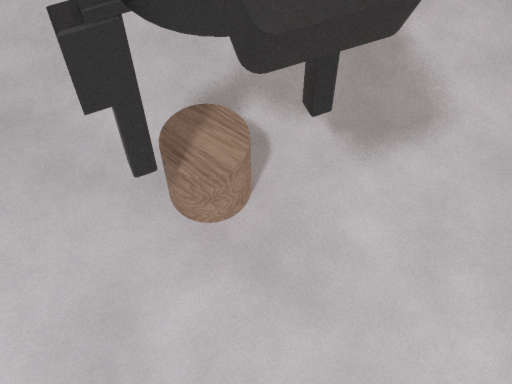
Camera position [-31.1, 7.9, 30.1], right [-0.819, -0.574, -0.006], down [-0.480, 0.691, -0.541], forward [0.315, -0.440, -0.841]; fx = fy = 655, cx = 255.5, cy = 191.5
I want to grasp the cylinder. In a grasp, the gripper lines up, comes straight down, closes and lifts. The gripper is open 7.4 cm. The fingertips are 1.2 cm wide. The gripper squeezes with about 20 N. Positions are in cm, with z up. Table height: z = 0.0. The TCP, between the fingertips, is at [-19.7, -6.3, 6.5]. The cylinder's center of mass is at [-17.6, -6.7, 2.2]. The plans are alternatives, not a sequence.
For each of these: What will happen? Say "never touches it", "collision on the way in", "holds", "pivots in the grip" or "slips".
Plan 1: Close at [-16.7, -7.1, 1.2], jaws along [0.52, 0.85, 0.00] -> holds
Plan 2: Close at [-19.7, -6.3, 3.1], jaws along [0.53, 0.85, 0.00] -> slips
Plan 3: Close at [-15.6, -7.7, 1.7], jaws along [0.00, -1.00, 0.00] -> slips
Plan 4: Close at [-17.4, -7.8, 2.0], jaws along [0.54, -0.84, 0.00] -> holds
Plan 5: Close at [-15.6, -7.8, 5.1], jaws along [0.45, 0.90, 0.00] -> never touches it
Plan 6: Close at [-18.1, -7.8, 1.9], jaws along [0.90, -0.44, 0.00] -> holds
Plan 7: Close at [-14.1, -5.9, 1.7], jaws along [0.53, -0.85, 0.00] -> never touches it
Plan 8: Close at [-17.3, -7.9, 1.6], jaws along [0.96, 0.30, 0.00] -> holds
